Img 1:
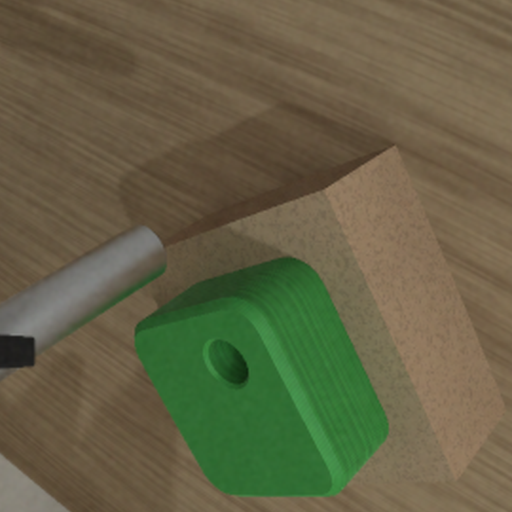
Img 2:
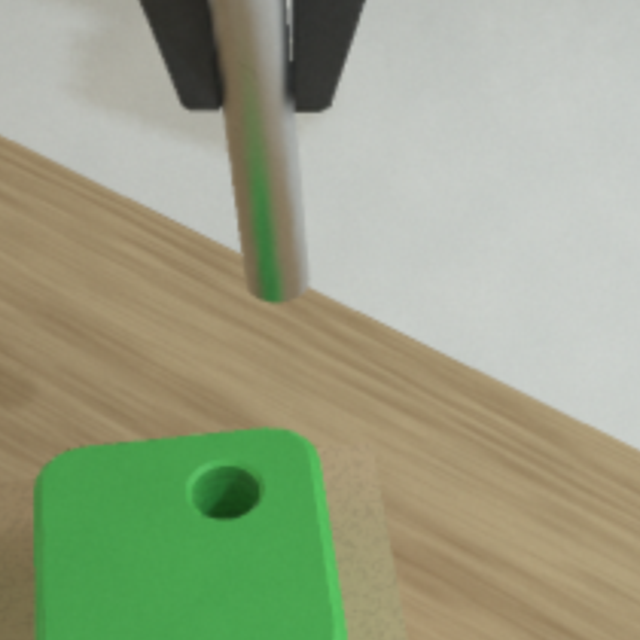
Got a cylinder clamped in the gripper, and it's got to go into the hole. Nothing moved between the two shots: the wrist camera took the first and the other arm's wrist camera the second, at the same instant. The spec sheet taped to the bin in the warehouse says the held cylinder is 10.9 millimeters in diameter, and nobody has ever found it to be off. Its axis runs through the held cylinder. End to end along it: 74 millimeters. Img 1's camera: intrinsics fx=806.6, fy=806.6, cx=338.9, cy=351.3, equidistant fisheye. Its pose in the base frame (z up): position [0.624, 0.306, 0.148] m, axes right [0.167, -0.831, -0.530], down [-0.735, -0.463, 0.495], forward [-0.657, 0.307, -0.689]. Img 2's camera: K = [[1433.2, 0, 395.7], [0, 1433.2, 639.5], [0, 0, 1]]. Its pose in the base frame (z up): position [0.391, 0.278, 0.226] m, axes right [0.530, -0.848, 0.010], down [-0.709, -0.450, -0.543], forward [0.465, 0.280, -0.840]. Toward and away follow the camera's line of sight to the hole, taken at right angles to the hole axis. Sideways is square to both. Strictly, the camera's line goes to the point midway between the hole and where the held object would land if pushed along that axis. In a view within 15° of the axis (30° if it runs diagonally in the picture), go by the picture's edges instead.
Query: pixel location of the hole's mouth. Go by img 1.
(225, 364)

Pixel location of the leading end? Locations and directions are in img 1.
(151, 247)

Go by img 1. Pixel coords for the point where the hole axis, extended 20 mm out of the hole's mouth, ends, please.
(165, 413)

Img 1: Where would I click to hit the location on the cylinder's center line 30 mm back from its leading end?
(28, 323)

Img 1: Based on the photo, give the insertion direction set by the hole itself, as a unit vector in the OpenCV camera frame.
[0.53, -0.49, 0.69]

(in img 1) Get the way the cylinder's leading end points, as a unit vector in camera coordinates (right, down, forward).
[0.55, -0.50, 0.67]

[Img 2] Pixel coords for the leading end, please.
(278, 285)

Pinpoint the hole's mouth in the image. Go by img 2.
(225, 489)

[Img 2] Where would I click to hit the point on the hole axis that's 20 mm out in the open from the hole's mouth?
(213, 406)

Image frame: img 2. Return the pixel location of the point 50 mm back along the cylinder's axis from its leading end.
(248, 16)

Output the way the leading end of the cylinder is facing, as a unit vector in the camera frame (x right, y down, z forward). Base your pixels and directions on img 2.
[0.01, 0.54, 0.84]

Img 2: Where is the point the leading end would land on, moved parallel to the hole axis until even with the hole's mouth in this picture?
(282, 342)

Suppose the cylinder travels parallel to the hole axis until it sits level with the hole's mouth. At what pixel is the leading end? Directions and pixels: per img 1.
(196, 220)

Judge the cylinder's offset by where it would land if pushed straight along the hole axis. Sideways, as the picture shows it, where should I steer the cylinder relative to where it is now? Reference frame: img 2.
Further left

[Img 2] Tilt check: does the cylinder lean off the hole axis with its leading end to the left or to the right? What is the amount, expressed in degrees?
Right, 1°

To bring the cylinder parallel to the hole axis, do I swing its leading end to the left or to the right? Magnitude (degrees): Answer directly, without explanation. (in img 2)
Left, 1°

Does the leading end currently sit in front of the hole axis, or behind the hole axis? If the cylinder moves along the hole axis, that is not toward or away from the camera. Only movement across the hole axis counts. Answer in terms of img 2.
Behind

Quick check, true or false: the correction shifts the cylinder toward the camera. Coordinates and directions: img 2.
True
